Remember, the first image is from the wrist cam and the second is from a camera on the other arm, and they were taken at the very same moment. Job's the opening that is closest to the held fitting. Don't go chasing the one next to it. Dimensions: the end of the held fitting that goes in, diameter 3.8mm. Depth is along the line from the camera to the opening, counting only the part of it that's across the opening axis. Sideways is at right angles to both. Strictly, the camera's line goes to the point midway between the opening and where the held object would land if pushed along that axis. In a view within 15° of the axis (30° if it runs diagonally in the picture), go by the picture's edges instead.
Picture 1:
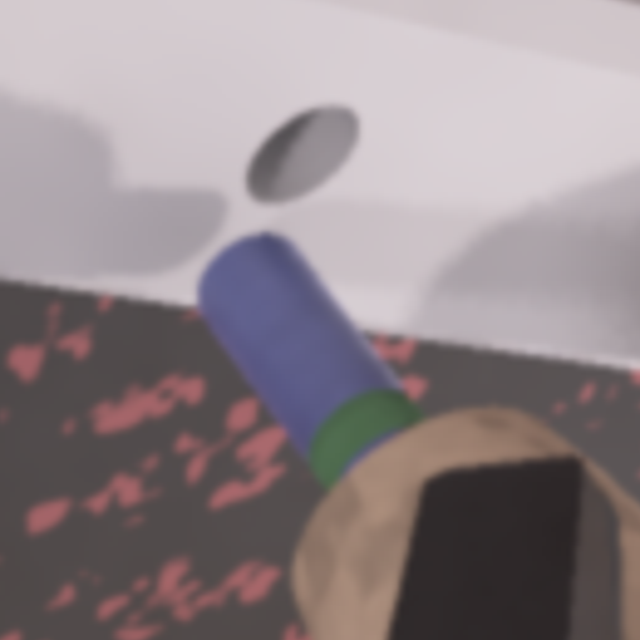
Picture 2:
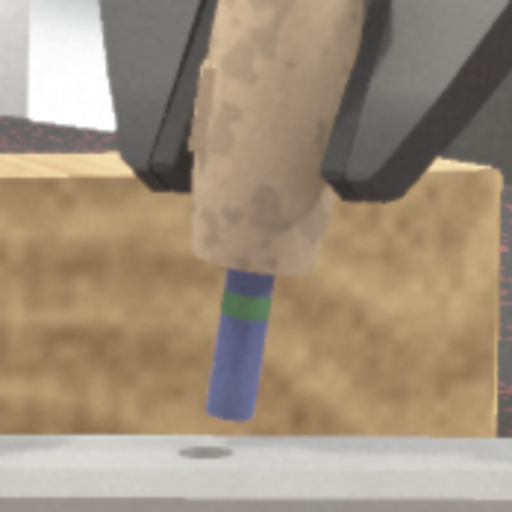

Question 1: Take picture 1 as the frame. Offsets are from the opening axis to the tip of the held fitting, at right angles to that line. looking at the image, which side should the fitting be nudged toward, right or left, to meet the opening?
right

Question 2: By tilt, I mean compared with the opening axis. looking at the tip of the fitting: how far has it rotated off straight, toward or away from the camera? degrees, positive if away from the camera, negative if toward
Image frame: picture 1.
+9°

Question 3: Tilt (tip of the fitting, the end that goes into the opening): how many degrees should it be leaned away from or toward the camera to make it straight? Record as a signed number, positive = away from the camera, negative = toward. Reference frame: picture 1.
-9°
